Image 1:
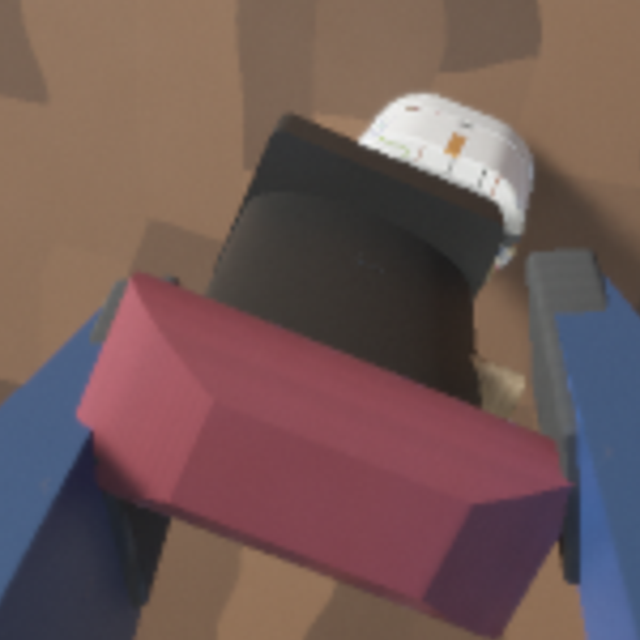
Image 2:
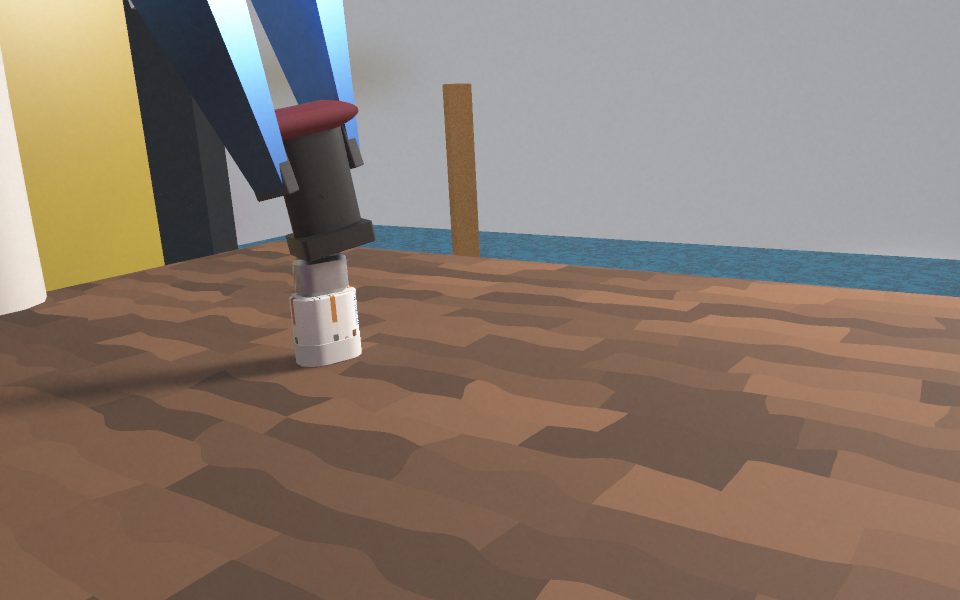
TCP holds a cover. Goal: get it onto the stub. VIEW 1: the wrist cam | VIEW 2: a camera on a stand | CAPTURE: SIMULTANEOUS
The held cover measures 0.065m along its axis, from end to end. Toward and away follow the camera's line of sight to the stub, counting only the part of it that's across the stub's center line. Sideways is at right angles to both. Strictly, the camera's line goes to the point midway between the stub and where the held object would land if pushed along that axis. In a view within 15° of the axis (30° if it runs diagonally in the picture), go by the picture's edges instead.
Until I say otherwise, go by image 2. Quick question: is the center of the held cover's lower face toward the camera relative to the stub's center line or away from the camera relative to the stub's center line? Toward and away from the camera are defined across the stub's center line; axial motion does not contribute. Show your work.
Image 2: leading end at [333, 247], stub at [318, 255]
Image 1: leading end at [362, 228], stub at [411, 244]
Let g be the gap along the axis, d the offset away from image 2's camera, and s the offset to the right in image 2
s ≈ 6.9 mm
In image 2 it looks 3.3 mm out along the axis: 0.98 g + 0.18 d = 3.3
In image 1 it looks 0.9 mm out along the axis: 0.37 g + 0.86 d - 0.35 s = 0.9
Solving: g = 2.9 mm, d = 2.6 mm
Final answer: away

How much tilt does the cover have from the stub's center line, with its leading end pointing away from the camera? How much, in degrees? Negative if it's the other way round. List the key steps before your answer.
If it were straight, the cover would be seen about 80° from end-on
It's seen about 76° from end-on
Its rear end leans 80 - 76 = 4° toward the camera, so its leading end points away from the camera
Final answer: 4

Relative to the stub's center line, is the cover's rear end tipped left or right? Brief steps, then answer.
Leading end at [333, 247]
50 mm back along its center line: [307, 140]
If it were straight, that would be at [322, 137]
The difference has a component of 15.1 px left
At about 2.29 px/mm, that's 15.1 / 2.29 = 6.6 mm
Its rear end leans asin(6.6 / 50) = 8° that way, so its leading end points right
Final answer: left

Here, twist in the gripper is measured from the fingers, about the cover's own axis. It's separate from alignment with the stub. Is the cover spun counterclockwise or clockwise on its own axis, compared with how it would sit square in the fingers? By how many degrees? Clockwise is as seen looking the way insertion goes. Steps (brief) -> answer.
Across its leading end, its midline runs from [298, 258] to [366, 237]
Square in the fingers, that would run from [309, 259] to [354, 236]
So it's rolled about 29° clockwise
Final answer: clockwise, 29 degrees
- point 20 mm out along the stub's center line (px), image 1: [387, 295]
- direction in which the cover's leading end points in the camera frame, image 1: [0.02, -0.29, 0.96]
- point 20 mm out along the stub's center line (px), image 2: [314, 212]
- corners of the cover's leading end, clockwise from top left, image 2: [289, 254], [355, 233], [377, 240], [308, 262]
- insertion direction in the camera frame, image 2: [0.05, 0.97, 0.25]
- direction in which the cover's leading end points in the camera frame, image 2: [0.16, 0.93, 0.34]
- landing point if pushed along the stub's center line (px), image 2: [333, 253]
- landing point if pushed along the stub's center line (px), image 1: [366, 222]

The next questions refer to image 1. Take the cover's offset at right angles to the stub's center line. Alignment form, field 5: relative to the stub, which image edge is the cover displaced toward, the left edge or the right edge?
Left edge
